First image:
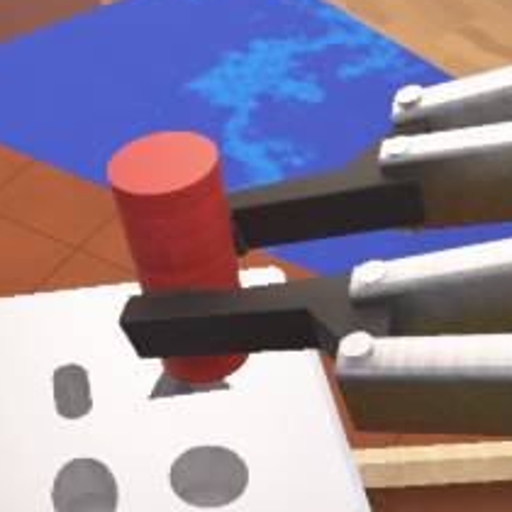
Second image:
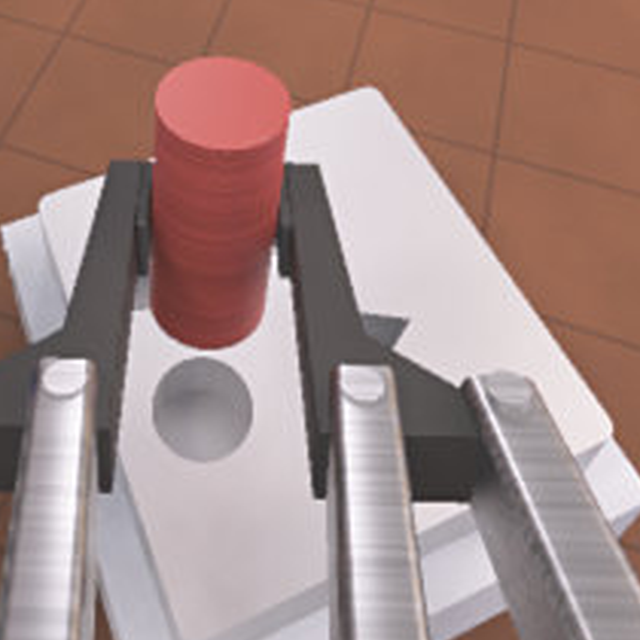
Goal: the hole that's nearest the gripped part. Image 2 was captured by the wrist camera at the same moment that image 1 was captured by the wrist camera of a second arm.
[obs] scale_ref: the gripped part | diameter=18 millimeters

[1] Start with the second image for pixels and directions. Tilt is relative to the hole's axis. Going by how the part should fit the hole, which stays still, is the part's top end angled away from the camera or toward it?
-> The top end is angled 9.8 degrees away from the camera.

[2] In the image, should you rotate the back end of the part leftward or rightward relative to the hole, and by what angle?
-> Leftward, 1.6°
